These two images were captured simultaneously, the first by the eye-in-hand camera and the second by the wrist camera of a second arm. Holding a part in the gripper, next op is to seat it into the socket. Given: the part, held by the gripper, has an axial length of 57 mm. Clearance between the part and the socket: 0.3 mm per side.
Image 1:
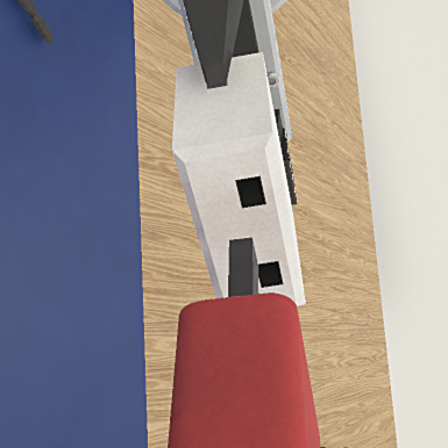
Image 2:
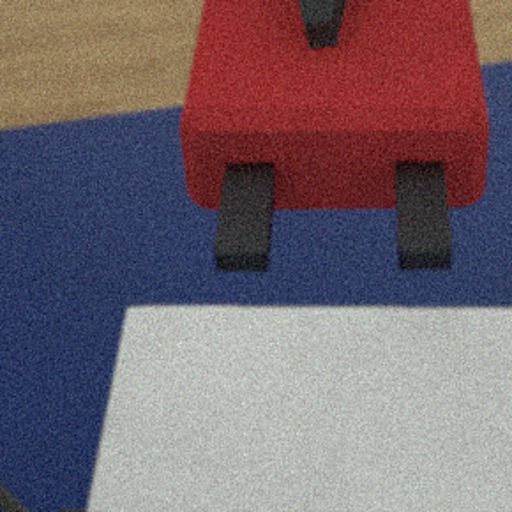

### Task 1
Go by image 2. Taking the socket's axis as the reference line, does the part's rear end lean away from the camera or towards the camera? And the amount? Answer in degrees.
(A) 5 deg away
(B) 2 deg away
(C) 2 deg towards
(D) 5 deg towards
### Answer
B

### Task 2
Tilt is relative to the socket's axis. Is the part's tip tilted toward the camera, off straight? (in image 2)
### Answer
Yes.

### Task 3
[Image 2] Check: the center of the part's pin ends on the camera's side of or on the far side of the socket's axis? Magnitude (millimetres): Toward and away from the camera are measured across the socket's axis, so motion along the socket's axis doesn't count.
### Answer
far side, 2 mm

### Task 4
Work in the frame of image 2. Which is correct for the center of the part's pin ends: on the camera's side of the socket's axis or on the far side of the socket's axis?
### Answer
far side

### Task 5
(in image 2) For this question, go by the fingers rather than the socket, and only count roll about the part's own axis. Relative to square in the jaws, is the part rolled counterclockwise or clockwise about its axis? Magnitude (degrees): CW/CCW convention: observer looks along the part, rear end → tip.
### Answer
counterclockwise, 8 deg

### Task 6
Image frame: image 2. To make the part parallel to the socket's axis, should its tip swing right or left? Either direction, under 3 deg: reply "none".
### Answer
none

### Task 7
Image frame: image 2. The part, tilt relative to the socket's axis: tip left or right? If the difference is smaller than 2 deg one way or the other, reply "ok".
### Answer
ok
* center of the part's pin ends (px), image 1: (253, 292)
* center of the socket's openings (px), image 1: (260, 235)
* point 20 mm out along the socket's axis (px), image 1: (267, 314)
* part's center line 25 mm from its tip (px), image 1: (255, 412)
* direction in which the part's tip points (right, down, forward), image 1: [0.00, -0.62, 0.78]
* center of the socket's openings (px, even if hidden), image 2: (350, 332)
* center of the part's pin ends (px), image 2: (333, 262)
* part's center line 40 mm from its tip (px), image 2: (336, 69)
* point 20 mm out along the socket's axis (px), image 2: (350, 203)
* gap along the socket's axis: 13 mm
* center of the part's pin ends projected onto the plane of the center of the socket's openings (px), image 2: (331, 346)
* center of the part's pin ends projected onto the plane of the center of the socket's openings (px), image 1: (250, 244)

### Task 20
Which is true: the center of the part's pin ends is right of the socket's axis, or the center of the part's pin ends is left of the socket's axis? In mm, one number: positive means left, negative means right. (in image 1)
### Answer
+2

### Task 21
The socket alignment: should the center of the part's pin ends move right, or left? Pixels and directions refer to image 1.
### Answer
right

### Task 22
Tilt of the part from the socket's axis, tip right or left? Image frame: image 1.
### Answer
right
